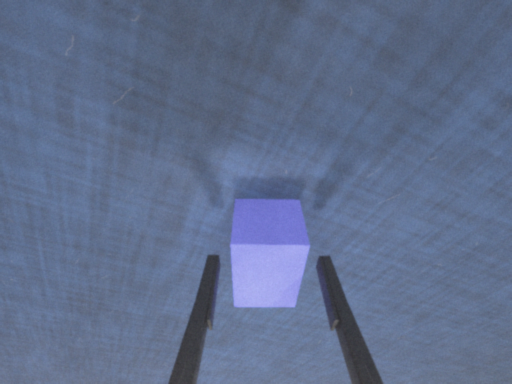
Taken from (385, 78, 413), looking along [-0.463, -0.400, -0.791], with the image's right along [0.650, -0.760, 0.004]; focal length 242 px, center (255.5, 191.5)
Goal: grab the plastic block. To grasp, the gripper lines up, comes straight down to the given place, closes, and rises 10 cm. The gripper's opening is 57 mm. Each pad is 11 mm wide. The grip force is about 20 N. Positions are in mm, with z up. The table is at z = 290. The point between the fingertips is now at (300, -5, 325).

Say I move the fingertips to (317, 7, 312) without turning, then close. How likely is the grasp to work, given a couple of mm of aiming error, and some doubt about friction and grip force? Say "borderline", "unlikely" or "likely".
borderline

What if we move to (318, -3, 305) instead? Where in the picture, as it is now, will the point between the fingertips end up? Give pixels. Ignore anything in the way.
(284, 217)
